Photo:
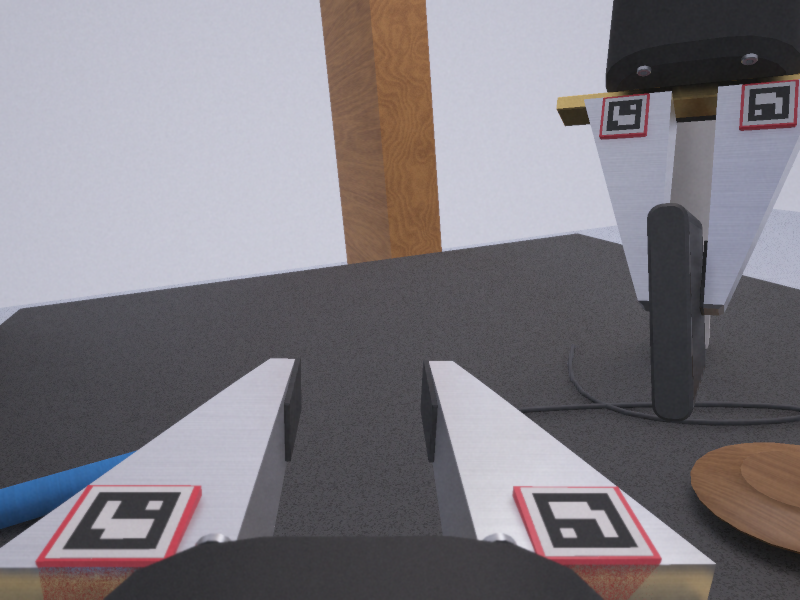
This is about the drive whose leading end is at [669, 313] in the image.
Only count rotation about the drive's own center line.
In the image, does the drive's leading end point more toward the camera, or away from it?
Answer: toward
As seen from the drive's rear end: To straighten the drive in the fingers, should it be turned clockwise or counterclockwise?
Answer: counterclockwise
